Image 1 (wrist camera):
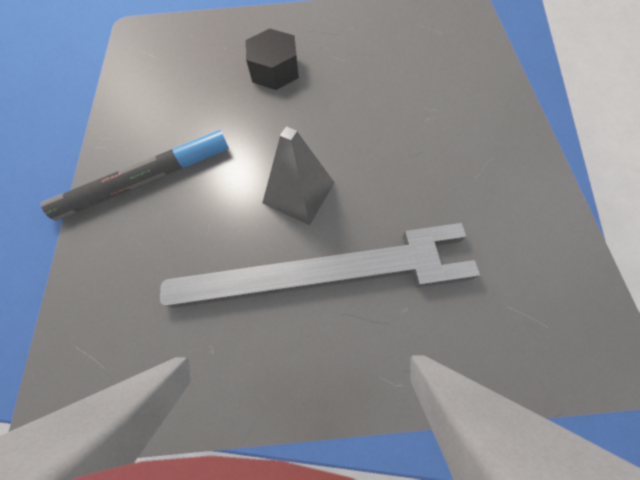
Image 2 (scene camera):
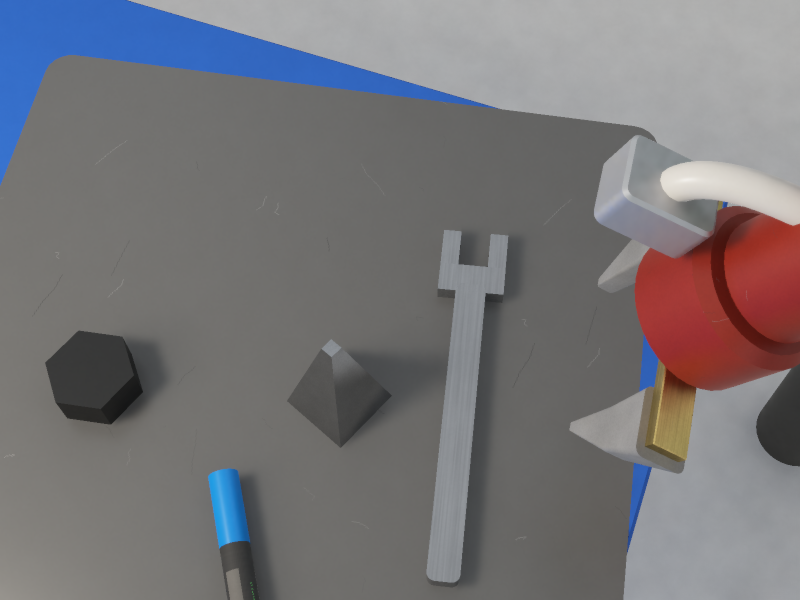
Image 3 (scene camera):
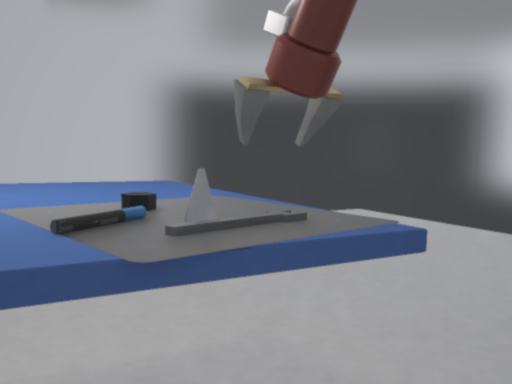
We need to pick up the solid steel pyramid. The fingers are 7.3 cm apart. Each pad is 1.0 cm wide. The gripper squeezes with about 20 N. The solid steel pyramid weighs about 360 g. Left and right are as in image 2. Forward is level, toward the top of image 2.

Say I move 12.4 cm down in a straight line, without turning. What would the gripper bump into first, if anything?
The table
